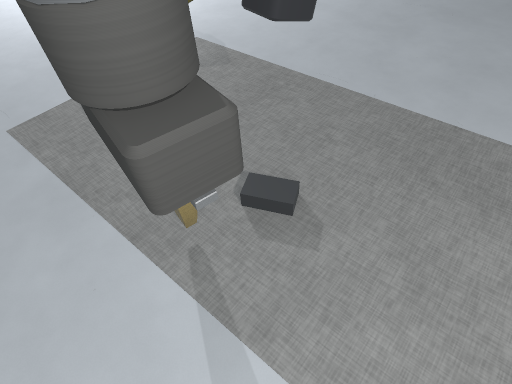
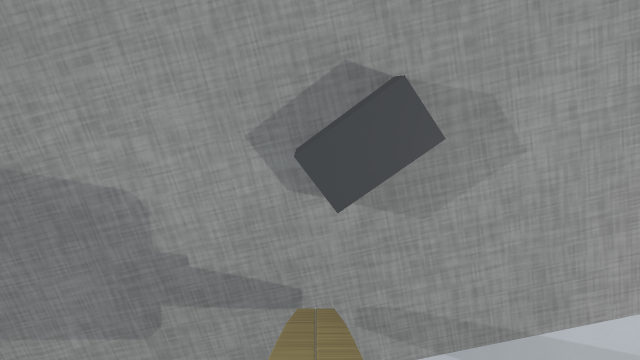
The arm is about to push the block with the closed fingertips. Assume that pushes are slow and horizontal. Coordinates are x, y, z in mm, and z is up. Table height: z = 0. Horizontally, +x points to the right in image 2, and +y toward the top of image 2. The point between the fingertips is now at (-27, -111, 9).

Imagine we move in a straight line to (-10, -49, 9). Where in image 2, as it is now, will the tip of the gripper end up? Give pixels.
(367, 152)

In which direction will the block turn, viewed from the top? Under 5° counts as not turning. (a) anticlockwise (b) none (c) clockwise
c
